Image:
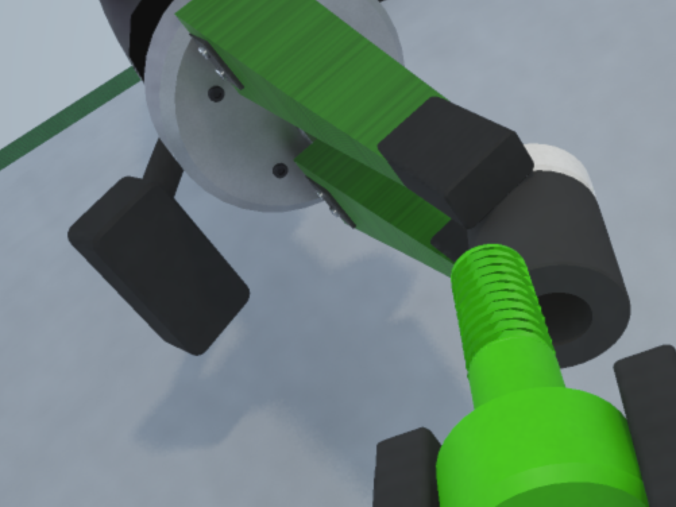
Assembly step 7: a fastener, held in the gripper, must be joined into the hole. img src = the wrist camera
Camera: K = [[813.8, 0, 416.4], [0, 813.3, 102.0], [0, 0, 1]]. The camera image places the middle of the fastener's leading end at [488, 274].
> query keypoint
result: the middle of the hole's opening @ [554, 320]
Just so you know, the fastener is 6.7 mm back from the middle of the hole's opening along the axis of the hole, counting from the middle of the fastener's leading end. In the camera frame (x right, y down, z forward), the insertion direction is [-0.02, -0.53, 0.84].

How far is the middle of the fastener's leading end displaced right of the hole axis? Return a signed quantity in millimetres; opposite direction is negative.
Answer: -9.0

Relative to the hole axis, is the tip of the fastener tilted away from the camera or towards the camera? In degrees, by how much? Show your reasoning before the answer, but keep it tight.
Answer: Tip at [488, 274]
30 mm back along its center line: [529, 434]
If it were straight, that would be at [512, 453]
The difference has a component of 14.9 px towards the camera
At about 5.22 px/mm, that's 14.9 / 5.22 = 2.9 mm
Its back end leans asin(2.9 / 30) = 6° that way, so its tip points away from the camera
So: Away, 6°

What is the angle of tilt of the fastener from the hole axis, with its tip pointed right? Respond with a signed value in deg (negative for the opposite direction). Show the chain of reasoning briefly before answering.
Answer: Tip at [488, 274]
30 mm back along its center line: [529, 434]
If it were straight, that would be at [512, 453]
The difference has a component of 20.3 px right
At about 8.46 px/mm, that's 20.3 / 8.46 = 2.4 mm
Its back end leans asin(2.4 / 30) = 5° that way, so its tip points left
So: -5

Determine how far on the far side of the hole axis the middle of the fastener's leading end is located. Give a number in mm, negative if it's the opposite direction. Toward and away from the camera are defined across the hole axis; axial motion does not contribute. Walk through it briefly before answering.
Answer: Tip at [488, 274], hole at [554, 320]
Gap along the axis ≈ 6.7 mm
Pushed straight in, it lands at [484, 243]
Its miss has a component of 86.1 px towards the camera
Scale that way ≈ 4.41 px/mm
Offset = 86.1 / 4.41 = 19.5 mm
So: -19.5

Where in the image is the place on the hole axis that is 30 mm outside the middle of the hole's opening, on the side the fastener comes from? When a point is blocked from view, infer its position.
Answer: [589, 485]

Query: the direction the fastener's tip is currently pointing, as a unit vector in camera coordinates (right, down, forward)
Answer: [-0.08, -0.44, 0.90]

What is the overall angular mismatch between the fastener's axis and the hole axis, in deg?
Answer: 7°
